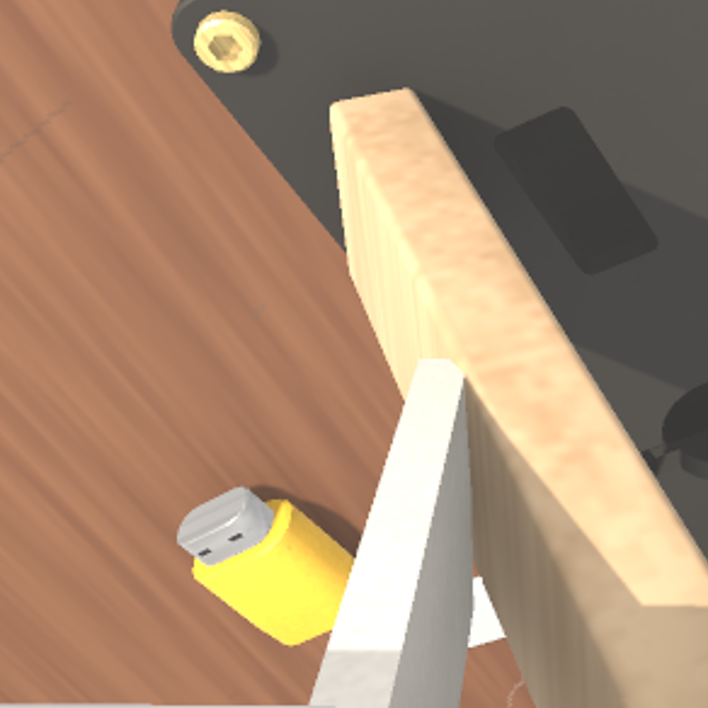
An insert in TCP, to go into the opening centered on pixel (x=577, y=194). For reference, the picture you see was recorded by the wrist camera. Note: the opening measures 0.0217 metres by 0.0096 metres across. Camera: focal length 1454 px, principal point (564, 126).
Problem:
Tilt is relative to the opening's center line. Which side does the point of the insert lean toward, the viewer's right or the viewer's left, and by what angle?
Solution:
The viewer's left, 19°
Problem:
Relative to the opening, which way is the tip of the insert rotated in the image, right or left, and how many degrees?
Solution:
Left, 19 degrees
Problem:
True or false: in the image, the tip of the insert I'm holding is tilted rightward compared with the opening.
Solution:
False
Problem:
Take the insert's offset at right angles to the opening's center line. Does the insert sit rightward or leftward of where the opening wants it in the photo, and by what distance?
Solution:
Leftward, 20.7 mm
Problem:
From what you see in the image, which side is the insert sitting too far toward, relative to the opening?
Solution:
The left
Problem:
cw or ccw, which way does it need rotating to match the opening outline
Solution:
ccw
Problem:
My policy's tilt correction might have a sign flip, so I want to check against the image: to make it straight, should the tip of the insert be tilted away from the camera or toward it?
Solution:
The tip should be tilted toward the camera.
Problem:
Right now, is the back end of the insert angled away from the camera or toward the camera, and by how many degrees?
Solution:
Toward the camera, 10 degrees
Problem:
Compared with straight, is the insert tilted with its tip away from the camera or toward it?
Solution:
It's tilted with its tip away from the camera.
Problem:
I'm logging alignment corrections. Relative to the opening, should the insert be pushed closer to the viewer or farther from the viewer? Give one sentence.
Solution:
It should be pushed farther from the viewer.
